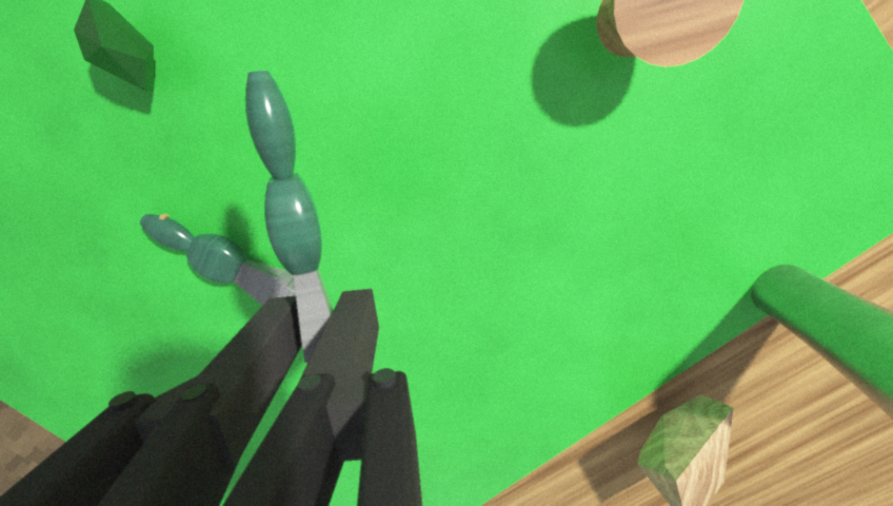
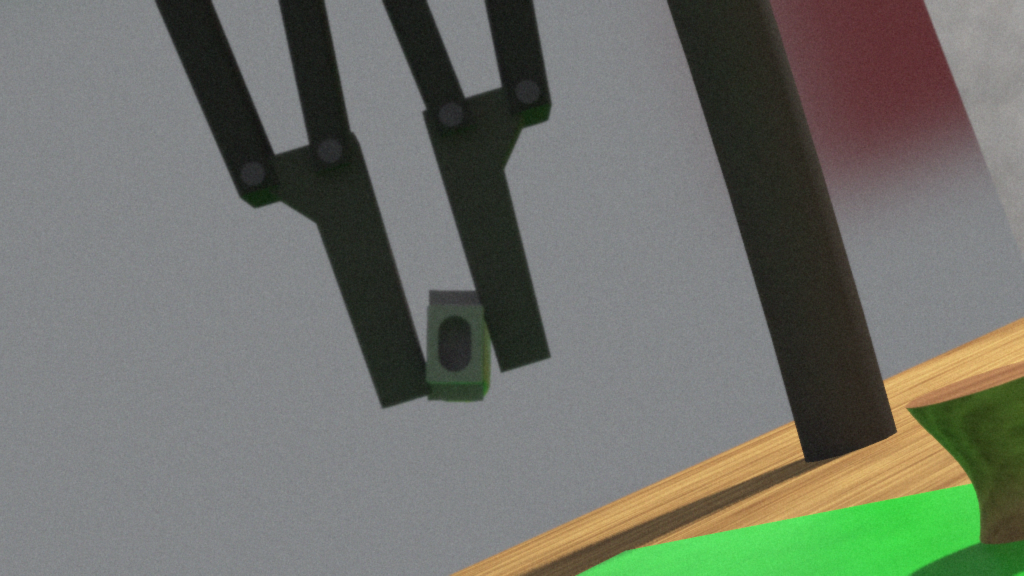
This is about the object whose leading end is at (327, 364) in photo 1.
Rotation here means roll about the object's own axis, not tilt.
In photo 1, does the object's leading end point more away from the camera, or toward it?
Away
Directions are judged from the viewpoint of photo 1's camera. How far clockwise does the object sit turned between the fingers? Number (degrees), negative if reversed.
-18
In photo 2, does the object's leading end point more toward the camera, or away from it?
Toward
